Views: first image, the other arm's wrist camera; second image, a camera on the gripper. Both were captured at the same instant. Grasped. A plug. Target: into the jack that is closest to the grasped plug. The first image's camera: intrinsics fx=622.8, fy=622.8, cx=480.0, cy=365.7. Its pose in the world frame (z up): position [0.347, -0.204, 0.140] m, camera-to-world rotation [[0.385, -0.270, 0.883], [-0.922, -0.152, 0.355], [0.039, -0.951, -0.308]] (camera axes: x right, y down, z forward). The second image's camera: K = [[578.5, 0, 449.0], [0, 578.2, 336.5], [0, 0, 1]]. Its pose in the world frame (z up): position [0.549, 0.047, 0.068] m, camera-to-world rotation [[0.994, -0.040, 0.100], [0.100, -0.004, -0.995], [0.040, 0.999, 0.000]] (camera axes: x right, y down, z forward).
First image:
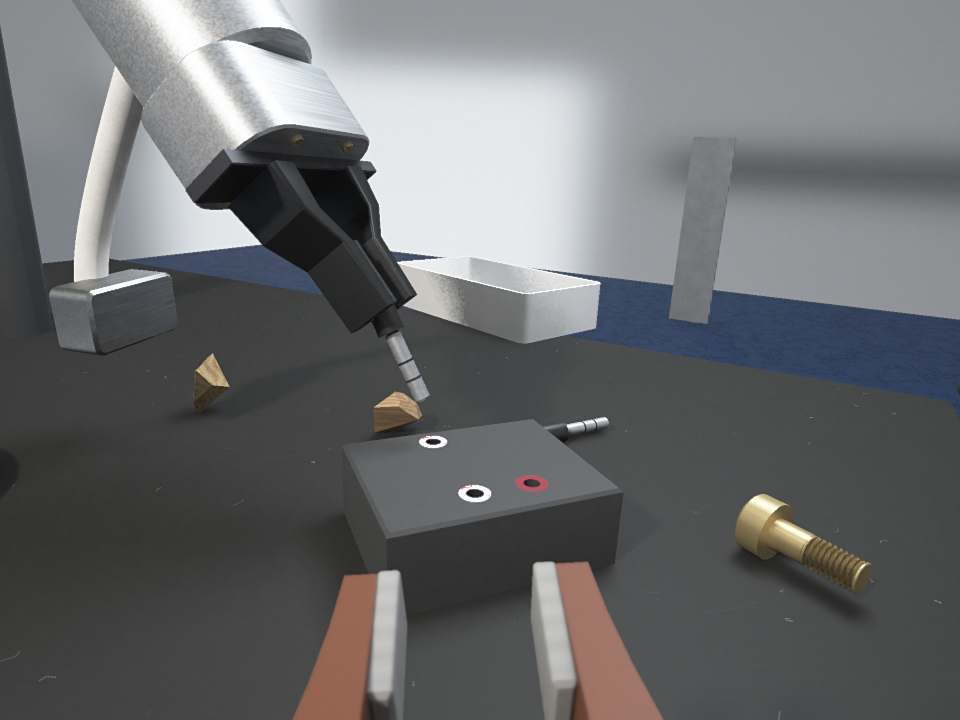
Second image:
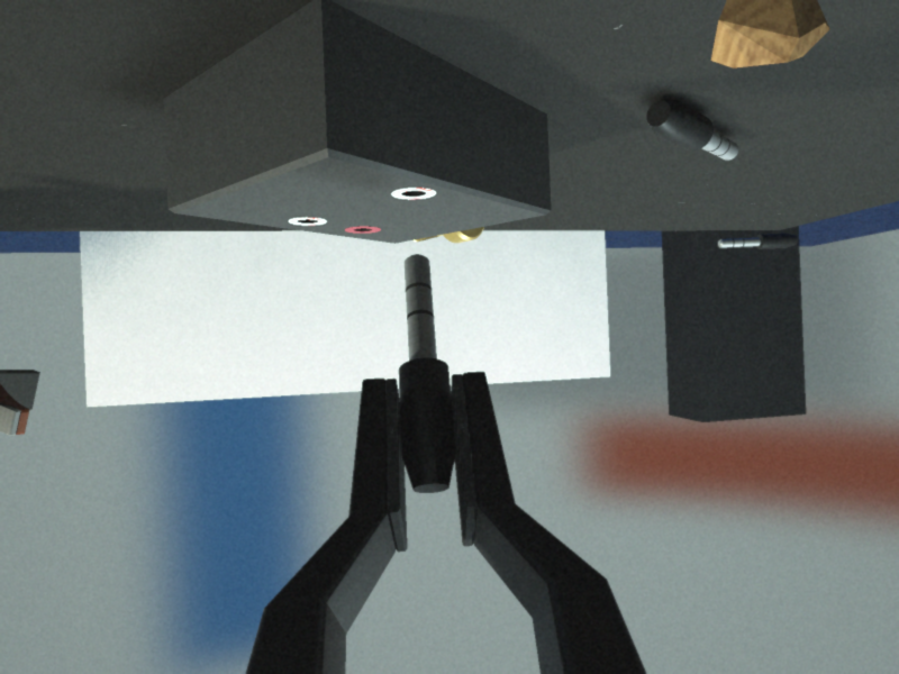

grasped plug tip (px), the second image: (416, 259)
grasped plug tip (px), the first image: (423, 400)
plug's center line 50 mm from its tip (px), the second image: (429, 456)
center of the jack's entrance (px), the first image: (433, 441)
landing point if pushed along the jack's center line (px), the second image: (413, 188)

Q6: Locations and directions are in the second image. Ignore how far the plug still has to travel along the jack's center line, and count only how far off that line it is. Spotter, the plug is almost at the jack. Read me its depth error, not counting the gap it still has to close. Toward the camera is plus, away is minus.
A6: +4.6 mm
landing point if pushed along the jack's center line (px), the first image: (423, 439)
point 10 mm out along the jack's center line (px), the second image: (415, 232)
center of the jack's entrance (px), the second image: (413, 193)

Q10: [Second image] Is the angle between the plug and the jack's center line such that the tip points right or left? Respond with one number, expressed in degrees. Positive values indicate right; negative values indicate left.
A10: -1
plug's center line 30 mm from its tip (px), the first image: (391, 332)

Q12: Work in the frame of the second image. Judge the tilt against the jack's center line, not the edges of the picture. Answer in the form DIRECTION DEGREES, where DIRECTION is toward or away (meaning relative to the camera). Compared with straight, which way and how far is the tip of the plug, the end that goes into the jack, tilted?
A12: away 29

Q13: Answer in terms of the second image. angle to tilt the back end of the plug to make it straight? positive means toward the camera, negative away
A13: -29°
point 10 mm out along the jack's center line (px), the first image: (433, 419)
